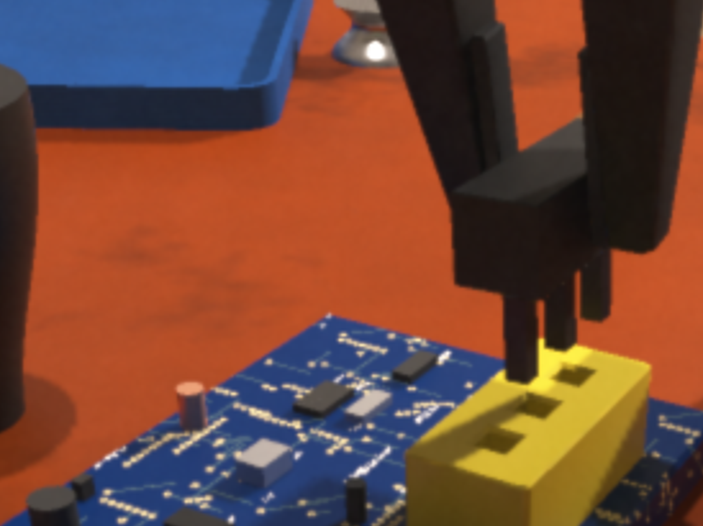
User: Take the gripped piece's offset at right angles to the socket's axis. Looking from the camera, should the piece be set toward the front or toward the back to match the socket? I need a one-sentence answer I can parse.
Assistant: It should be set toward the front.
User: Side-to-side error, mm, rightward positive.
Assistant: 3.5 mm
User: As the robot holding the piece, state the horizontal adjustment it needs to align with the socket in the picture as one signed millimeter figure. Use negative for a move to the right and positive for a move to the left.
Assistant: +3.5 mm
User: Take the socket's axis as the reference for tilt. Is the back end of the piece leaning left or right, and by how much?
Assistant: Left, 3°
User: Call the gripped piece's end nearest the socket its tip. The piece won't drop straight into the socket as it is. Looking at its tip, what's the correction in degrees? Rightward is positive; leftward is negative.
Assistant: -3°
